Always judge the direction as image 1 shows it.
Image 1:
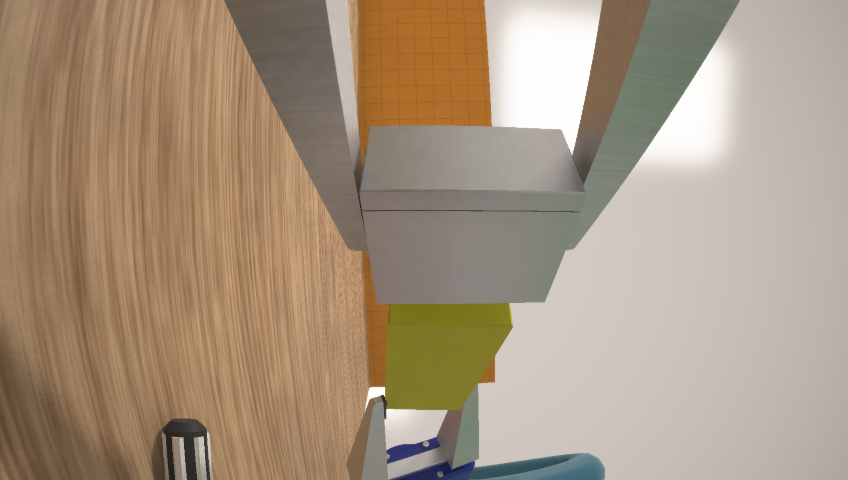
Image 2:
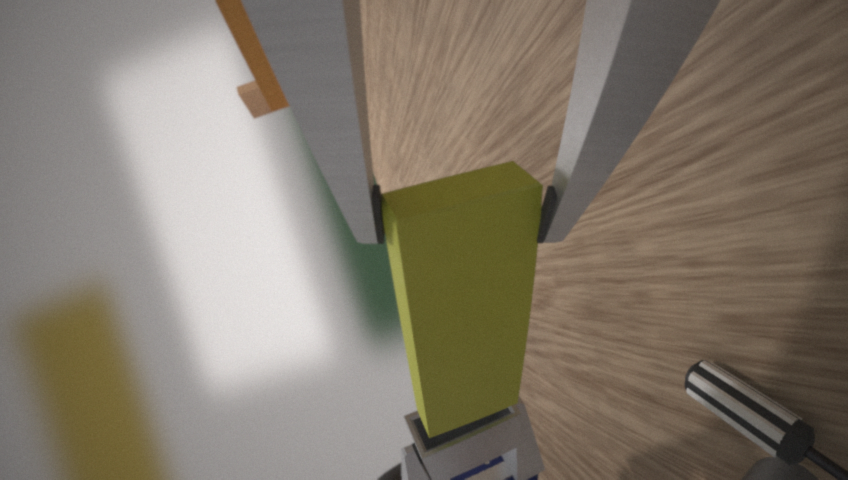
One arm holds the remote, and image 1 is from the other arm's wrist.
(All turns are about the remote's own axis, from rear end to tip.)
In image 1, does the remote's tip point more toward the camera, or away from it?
toward

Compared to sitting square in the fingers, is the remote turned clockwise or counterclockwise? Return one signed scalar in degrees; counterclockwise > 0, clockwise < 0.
-20.0
